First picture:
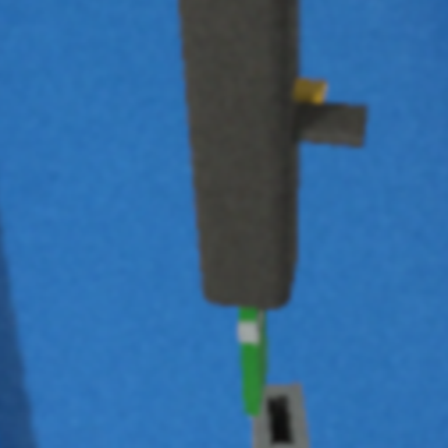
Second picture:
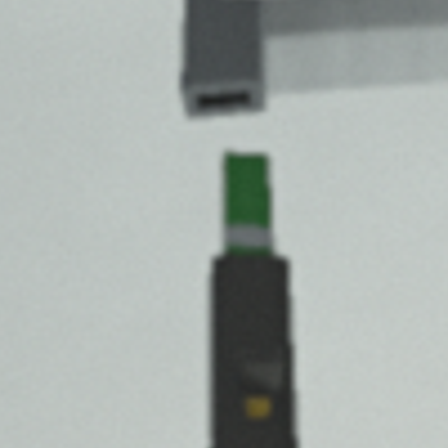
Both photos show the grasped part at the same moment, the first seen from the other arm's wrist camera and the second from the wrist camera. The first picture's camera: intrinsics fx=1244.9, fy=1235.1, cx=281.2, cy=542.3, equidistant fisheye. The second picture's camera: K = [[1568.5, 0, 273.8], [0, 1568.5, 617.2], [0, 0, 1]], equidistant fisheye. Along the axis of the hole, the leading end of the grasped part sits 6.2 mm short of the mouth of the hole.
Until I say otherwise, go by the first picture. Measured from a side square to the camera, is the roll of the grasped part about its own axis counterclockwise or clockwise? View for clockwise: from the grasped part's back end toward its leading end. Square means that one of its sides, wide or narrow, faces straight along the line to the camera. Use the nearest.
clockwise
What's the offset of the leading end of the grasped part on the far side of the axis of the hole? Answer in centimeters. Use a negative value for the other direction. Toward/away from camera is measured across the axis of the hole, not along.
-0.22
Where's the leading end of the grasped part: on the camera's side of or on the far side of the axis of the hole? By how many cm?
0.22 cm to the camera's side
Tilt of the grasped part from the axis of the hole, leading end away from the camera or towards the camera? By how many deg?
1° away
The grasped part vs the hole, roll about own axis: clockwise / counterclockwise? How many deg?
13° clockwise
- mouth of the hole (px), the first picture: (279, 419)
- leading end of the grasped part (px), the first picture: (256, 396)
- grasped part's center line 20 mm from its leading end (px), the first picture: (249, 232)
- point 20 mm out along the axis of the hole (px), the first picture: (277, 265)
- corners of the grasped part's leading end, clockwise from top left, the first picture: (253, 377), (266, 378), (259, 416), (245, 415)
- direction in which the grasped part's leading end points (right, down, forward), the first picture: [0.01, 0.51, 0.86]
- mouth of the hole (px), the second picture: (223, 99)
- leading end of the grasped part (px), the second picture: (245, 155)
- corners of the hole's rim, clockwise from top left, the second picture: (194, 95), (249, 89), (251, 104), (197, 109)
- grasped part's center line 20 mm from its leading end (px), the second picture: (249, 310)
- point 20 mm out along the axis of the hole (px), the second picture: (220, 247)
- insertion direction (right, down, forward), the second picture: [-0.01, -0.89, 0.45]
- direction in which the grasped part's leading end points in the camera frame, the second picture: [-0.03, -0.89, 0.45]
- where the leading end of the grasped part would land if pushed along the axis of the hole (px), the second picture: (245, 112)
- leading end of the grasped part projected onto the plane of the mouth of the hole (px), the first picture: (257, 439)
